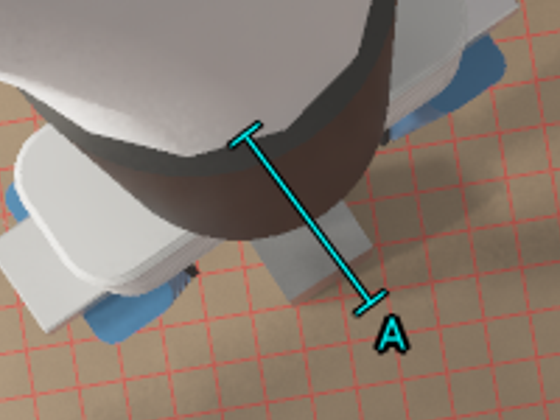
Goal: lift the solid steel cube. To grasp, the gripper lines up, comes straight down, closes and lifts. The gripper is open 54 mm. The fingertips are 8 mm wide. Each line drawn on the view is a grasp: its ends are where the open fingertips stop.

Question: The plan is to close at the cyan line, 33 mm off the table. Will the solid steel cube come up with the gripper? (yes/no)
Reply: no
